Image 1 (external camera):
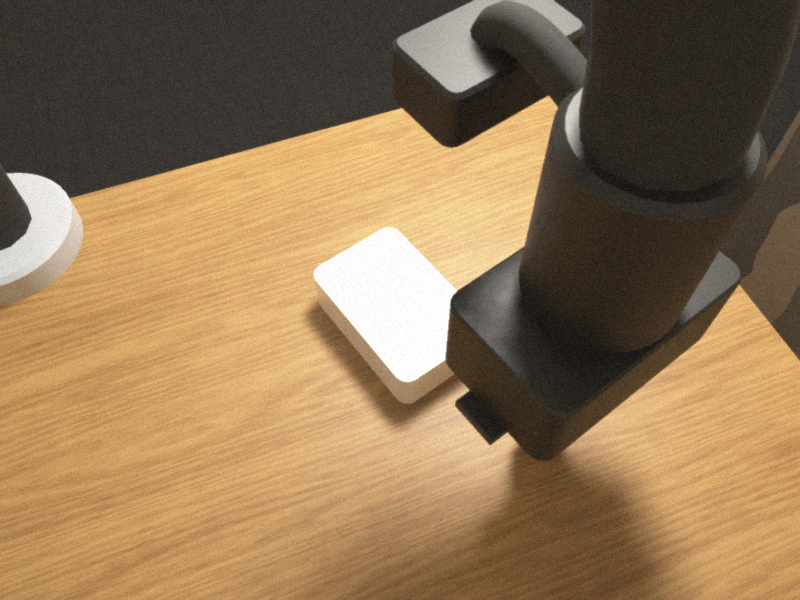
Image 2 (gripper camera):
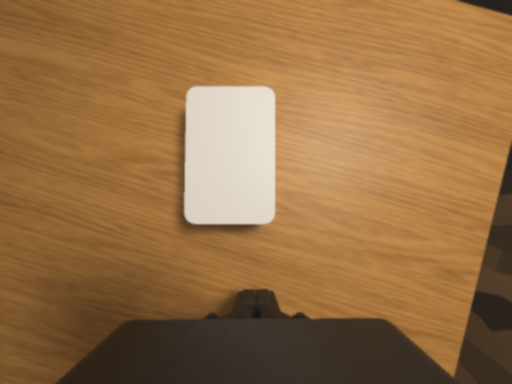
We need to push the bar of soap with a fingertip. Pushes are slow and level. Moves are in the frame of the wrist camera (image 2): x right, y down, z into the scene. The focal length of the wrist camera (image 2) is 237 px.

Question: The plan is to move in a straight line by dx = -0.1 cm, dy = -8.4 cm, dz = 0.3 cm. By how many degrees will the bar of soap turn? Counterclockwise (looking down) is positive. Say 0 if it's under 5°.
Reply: 10

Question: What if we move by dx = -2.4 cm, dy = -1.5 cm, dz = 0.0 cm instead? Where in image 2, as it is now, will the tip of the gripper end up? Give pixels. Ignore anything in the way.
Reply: [220, 279]

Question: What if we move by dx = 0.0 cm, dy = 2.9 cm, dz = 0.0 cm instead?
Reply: [256, 343]

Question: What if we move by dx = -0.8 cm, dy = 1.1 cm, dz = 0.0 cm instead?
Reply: [244, 317]

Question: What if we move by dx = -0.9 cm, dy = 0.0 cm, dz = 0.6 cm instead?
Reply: [243, 296]
